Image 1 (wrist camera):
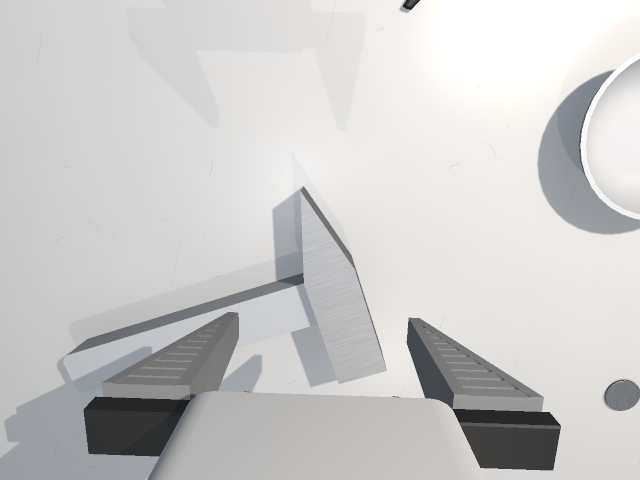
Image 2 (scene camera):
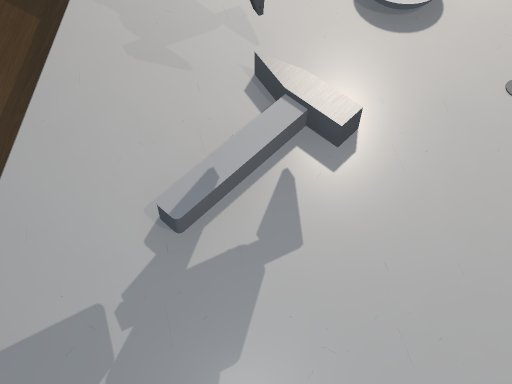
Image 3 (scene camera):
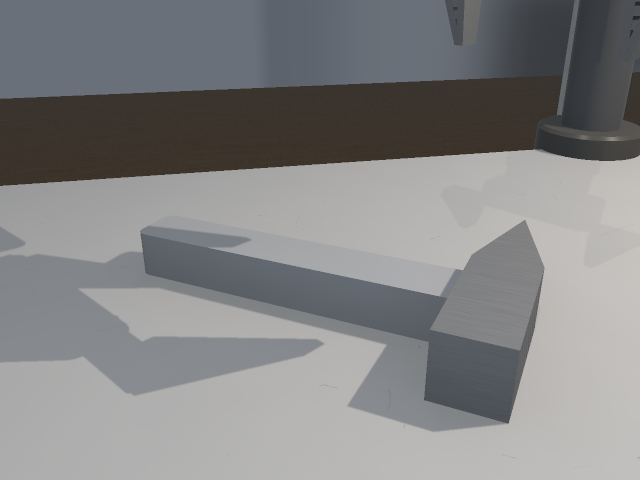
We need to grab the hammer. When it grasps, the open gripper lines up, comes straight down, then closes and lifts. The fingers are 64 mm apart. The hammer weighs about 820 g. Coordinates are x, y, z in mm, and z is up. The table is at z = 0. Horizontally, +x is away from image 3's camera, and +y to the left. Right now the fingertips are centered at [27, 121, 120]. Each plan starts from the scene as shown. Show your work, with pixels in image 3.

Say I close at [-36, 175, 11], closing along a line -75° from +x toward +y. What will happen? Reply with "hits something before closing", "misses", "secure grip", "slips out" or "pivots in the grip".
Open fingertips: [324, 388] and [483, 362]
Their height above the table: 11 mm
Way in: a finger hits the hammer at [492, 307].
Answer: hits something before closing

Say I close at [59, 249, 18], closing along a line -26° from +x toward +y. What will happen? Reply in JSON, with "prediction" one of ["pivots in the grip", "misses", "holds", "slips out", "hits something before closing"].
Open fingertips: [201, 276] and [270, 228]
Their height above the table: 18 mm
Way in: clear.
The fingers overlap it by 5 mm from their tips.
Width at the pads: 28 mm
Once gripped, the pads press on it head-on.
Weight: about 820 g
Center of mass: [475, 308], 122 mm horizontally from the middle of where it's gripped
That's more twist than the pads can resist.
Answer: {"prediction": "pivots in the grip"}

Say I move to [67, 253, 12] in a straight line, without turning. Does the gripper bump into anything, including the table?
Path of the gripper's tip: [539, 51] to [234, 254]
Height above the table: 120 mm to 12 mm
After 158 mm, a finger hits the hammer at [214, 223].
Answer: Yes.
